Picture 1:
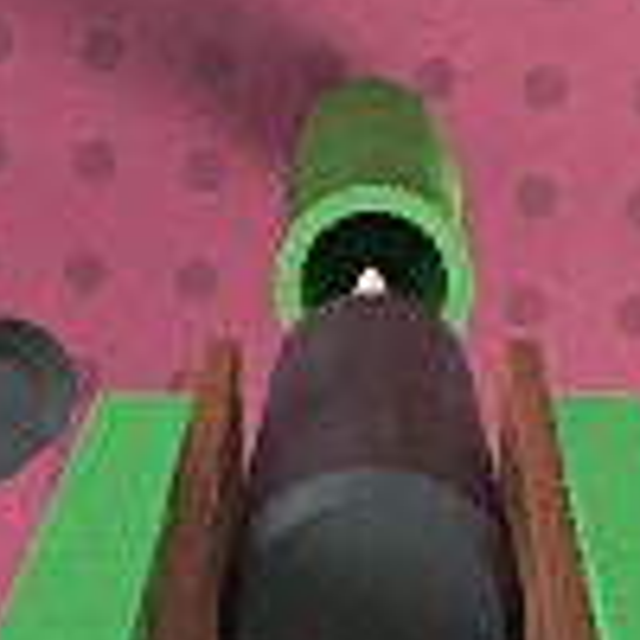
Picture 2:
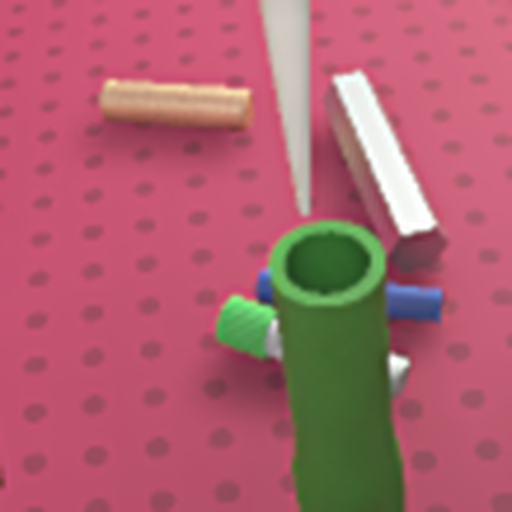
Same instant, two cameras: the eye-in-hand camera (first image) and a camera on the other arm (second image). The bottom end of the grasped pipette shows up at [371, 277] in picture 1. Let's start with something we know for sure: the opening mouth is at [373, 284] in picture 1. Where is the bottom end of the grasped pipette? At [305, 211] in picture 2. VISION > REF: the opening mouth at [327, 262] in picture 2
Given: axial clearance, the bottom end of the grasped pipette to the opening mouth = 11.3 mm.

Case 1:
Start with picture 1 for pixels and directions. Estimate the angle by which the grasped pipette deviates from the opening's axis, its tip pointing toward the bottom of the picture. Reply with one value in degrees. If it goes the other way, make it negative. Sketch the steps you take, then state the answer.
Tip at [371, 277]
50 mm back along its center line: [371, 426]
If it were straight, that would be at [371, 426]
The difference has a component of 0.0 px toward the bottom of the picture
At about 17.51 px/mm, that's 0.0 / 17.51 = 0.0 mm
Its tail end leans asin(0.0 / 50) = 0° that way
Answer: 0
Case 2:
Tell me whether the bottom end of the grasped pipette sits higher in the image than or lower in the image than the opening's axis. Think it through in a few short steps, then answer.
Tip at [371, 277], opening at [373, 284]
Gap along the axis ≈ 11.3 mm
Pushed straight in, it lands at [371, 256]
Its miss has a component of 28.5 px toward the top of the picture
Scale that way ≈ 11.28 px/mm
Offset = 28.5 / 11.28 = 2.5 mm
Answer: Higher
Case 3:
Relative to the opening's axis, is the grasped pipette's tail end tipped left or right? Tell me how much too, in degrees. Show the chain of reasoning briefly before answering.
Tip at [371, 277]
50 mm back along its center line: [371, 426]
If it were straight, that would be at [371, 426]
The difference has a component of 0.0 px left
At about 17.72 px/mm, that's 0.0 / 17.72 = 0.0 mm
Its tail end leans asin(0.0 / 50) = 0° that way
Answer: 0 degrees
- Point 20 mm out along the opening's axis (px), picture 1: [373, 328]
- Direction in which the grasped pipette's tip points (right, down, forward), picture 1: [0.00, -0.05, 1.00]
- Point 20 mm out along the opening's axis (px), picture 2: [318, 162]
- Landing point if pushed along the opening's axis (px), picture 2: [310, 266]
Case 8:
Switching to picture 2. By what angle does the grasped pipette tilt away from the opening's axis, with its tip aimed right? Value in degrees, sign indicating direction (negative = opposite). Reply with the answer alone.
0
